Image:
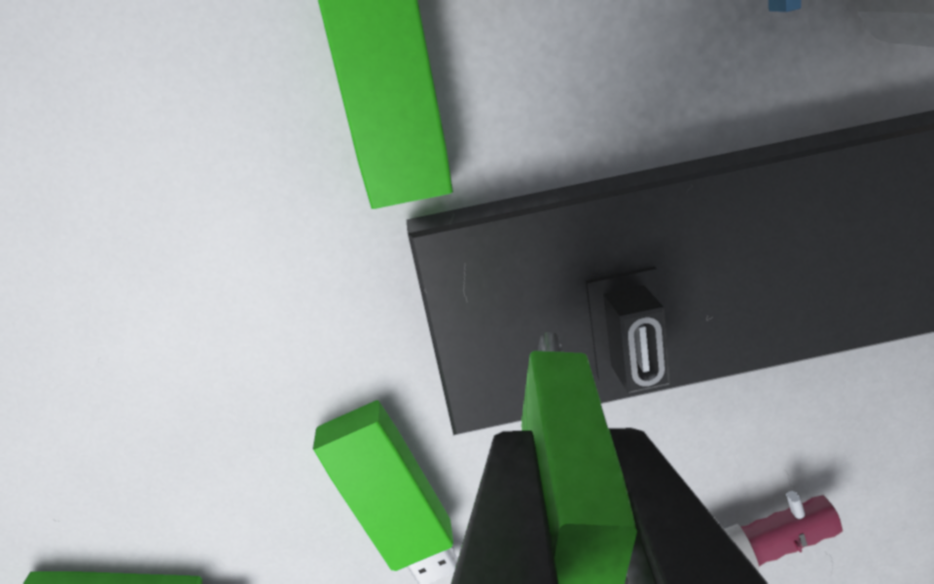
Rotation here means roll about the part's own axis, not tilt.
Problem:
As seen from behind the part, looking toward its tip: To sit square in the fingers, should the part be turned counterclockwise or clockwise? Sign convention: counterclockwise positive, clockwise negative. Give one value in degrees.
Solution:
+5

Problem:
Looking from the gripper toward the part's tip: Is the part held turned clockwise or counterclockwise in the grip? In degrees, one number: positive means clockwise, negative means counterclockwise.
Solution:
+5

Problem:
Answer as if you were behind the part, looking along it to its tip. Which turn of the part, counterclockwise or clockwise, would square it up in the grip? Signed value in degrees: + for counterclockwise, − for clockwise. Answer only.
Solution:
+5
